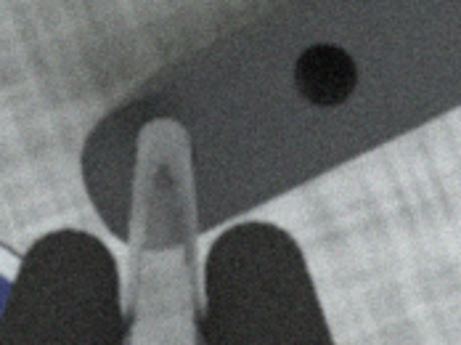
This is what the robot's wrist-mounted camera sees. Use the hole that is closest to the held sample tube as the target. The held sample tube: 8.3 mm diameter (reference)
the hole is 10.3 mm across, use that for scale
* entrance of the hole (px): (163, 157)
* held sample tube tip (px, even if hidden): (163, 143)
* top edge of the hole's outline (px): (163, 126)
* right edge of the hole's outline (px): (194, 159)
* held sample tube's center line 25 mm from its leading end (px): (163, 187)
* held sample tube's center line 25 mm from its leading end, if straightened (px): (132, 185)
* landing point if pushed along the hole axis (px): (169, 135)
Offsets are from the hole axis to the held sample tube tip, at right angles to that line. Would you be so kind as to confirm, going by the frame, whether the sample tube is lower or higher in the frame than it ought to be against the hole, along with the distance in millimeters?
Higher, 4 mm
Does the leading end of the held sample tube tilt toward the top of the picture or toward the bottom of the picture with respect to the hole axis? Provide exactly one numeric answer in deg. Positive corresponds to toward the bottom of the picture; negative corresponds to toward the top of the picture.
0
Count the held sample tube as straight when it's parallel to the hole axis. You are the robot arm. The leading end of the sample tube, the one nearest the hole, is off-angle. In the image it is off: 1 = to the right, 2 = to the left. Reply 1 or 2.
2
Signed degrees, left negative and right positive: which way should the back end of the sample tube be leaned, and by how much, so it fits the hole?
-10°
